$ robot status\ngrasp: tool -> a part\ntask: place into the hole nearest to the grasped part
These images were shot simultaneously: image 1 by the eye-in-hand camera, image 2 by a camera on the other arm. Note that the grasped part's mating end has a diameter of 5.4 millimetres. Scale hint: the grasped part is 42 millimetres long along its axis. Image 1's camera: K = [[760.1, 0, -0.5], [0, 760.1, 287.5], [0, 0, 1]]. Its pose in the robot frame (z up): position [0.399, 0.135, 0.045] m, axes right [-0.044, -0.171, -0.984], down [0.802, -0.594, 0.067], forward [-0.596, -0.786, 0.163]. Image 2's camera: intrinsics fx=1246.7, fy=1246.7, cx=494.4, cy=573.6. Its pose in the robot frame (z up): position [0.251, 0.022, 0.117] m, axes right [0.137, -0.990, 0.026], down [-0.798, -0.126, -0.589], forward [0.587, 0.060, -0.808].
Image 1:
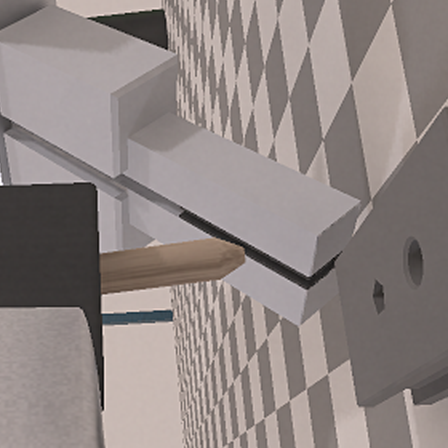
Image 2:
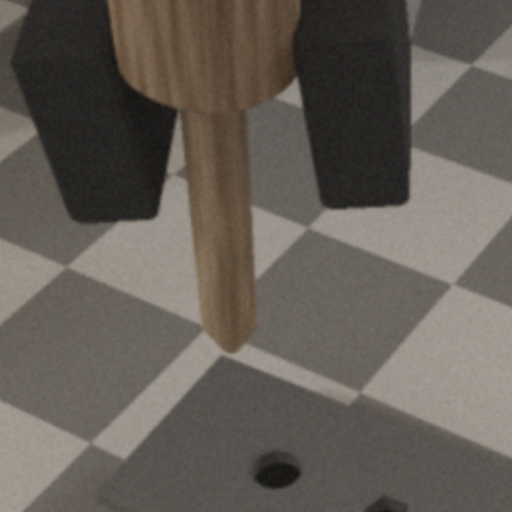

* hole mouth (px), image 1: (412, 263)
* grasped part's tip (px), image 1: (244, 255)
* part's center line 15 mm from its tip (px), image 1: (123, 271)
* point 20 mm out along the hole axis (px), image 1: (241, 274)
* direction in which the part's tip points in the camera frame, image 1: [0.97, -0.13, -0.22]
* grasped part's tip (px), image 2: (231, 346)
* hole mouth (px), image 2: (276, 467)
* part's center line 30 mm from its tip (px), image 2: (210, 68)
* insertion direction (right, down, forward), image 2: [-0.03, 0.59, 0.81]
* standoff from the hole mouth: 19.6 mm
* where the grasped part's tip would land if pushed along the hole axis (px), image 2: (256, 476)
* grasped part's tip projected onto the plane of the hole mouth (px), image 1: (412, 243)
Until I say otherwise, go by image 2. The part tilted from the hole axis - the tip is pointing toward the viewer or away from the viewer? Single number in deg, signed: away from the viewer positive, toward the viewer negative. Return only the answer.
1
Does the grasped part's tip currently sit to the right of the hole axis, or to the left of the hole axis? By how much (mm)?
left, 2.3 mm
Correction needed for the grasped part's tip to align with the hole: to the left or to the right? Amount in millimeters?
right, 2.3 mm
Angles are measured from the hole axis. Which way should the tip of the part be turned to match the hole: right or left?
Right
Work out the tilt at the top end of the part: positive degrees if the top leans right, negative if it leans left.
+5°
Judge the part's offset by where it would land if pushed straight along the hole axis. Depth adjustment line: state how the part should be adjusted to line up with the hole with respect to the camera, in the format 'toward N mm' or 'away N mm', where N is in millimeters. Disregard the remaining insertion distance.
away 0.9 mm
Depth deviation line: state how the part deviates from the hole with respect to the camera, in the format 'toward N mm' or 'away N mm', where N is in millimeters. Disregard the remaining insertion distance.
toward 0.9 mm
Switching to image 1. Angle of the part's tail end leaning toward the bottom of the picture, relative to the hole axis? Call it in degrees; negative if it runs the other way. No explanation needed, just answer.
4
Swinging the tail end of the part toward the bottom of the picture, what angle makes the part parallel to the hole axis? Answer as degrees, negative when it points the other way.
-4
